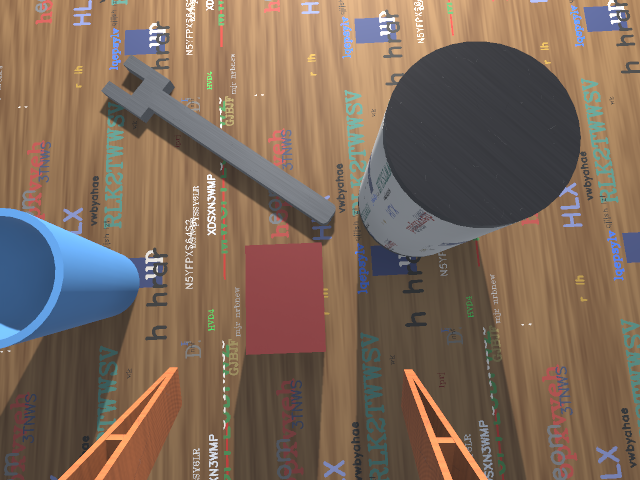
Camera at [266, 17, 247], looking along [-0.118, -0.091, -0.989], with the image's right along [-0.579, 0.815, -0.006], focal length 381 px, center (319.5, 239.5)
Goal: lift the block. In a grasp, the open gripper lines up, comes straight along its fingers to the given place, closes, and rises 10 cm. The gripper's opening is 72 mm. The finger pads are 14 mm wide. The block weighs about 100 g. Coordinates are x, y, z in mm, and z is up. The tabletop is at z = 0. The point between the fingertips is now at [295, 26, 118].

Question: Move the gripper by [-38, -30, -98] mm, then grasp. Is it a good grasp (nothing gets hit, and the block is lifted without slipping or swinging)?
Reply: Yes.

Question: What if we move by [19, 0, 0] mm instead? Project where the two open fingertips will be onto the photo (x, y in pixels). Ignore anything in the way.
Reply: [143, 436] and [369, 438]

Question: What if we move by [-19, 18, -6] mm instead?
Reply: [264, 366] and [475, 368]

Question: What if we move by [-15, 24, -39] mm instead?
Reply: [279, 368] and [449, 369]

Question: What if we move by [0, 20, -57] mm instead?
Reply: [258, 384] and [413, 385]

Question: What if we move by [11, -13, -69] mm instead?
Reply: [196, 357] and [339, 358]

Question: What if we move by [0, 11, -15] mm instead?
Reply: [219, 394] and [418, 396]

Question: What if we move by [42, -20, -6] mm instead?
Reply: [59, 452] and [276, 454]
